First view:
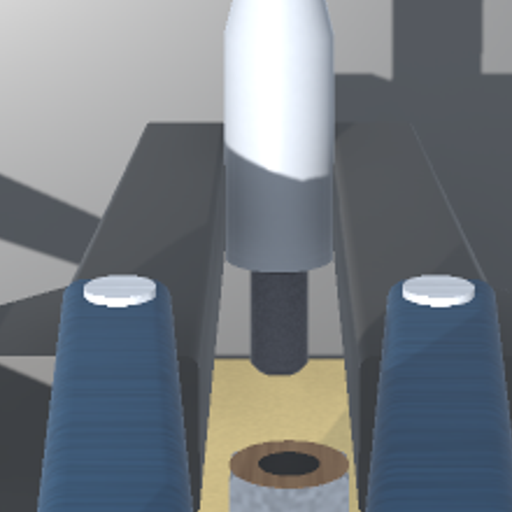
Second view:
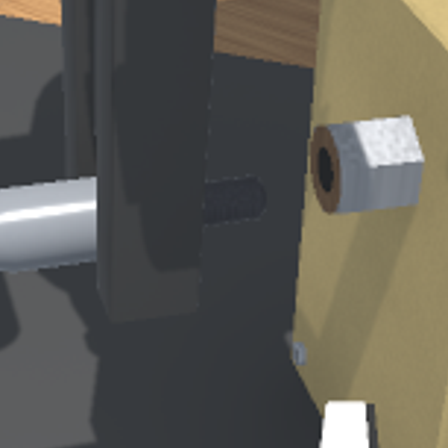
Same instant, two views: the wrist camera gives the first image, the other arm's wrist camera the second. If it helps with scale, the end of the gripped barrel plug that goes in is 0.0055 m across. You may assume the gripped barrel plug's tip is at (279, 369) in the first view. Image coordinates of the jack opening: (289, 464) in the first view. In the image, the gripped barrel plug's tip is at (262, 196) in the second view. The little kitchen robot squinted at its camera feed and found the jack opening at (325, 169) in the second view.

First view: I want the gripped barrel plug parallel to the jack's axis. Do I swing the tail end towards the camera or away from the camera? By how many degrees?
Towards, 1°
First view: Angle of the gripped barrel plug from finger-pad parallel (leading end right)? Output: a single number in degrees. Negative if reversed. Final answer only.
0
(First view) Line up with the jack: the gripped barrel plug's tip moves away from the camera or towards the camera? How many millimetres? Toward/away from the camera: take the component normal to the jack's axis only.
Towards, 2.2 mm
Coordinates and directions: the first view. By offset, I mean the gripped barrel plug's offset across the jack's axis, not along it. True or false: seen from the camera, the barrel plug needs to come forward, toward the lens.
True
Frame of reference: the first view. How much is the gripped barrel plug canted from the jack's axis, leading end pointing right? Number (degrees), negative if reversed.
0
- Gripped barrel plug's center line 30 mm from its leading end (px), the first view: (279, 56)
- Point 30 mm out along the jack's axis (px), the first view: (289, 155)
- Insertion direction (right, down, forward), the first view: [0.00, 0.97, 0.24]
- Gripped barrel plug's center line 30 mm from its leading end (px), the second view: (24, 228)
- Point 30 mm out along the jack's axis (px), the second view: (93, 197)
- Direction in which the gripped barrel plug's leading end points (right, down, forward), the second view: [0.94, -0.16, 0.29]
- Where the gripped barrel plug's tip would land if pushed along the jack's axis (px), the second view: (326, 188)
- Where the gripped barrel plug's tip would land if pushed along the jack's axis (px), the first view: (279, 454)
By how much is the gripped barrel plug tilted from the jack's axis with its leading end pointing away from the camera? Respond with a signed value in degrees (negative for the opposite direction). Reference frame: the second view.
0
